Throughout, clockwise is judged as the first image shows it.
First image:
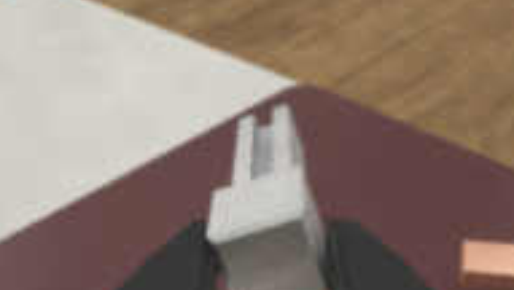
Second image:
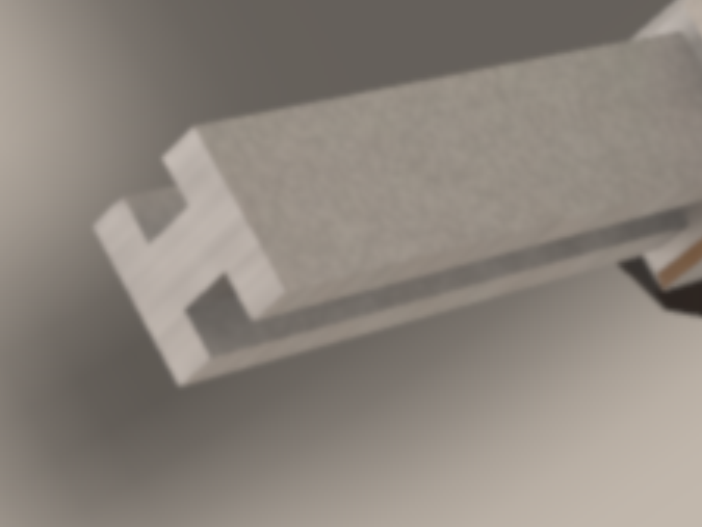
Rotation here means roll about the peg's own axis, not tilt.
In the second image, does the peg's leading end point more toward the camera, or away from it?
toward
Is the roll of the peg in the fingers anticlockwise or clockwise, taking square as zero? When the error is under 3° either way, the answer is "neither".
anticlockwise
